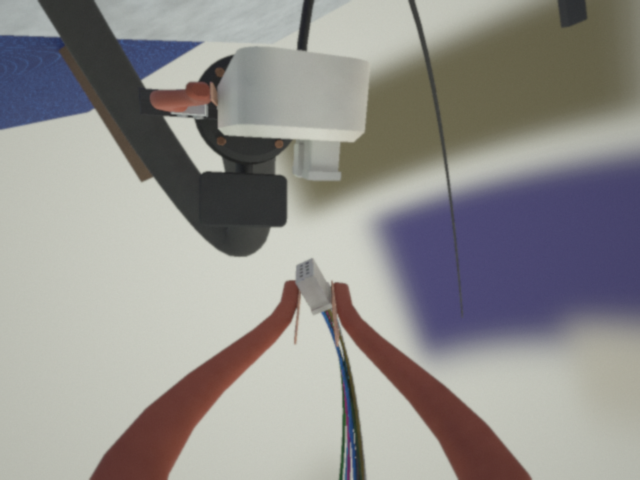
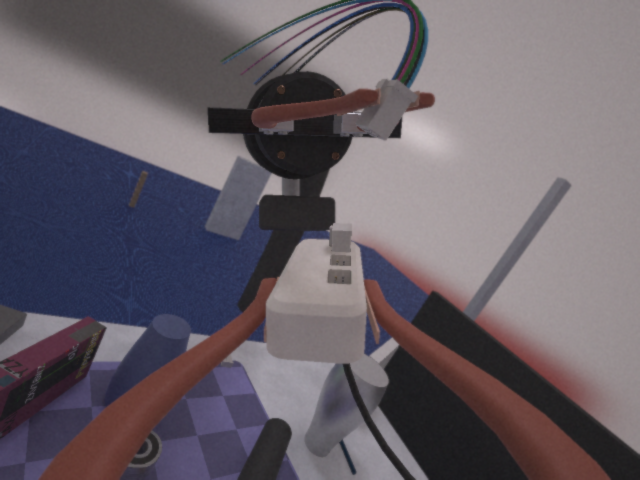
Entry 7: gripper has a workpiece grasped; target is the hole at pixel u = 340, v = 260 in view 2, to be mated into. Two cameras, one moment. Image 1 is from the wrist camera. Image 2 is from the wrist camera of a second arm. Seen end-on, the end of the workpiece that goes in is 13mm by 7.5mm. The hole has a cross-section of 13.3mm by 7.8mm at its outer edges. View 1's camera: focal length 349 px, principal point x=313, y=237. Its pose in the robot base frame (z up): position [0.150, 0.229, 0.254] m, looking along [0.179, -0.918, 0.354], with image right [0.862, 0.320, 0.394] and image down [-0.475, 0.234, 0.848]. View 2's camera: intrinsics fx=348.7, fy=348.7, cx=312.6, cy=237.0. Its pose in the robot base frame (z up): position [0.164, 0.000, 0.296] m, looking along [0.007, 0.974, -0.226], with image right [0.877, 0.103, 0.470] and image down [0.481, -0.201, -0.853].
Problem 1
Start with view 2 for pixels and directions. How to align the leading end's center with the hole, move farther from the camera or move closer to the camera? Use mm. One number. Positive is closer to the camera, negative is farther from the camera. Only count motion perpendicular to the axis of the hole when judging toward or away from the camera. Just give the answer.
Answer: -11.1
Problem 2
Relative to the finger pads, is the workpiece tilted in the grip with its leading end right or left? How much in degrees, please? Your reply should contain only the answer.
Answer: left, 29°
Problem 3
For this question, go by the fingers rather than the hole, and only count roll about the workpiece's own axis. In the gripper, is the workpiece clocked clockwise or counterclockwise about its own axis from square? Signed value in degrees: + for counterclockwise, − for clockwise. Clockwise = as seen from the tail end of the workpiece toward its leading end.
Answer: -3
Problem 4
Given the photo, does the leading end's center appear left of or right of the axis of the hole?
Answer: right
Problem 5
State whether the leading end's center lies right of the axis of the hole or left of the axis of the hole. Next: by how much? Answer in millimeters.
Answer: right, 7.8 mm
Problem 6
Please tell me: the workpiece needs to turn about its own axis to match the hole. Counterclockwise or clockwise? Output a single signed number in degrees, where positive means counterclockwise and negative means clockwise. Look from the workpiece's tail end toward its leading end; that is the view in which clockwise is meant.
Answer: -19
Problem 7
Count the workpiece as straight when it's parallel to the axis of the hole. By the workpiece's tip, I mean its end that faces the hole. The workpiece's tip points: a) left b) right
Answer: a
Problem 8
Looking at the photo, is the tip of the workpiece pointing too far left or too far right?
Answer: It's pointing too far left.
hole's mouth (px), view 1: x=297, y=138
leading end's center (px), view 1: x=304, y=269
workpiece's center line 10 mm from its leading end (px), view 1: x=316, y=290
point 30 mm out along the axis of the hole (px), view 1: x=293, y=237
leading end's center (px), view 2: x=369, y=132
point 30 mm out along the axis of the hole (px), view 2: x=343, y=179
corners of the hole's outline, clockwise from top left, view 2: x=331, y=254, x=350, y=255, x=351, y=266, x=329, y=265
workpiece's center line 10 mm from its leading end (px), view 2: x=388, y=103
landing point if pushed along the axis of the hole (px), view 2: x=361, y=271
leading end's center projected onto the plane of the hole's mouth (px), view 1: x=310, y=139
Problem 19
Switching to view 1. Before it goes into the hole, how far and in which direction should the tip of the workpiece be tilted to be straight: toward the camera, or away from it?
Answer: 9° away from the camera
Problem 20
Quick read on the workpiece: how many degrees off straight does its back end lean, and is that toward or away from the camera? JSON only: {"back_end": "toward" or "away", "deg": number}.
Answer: {"back_end": "away", "deg": 9}
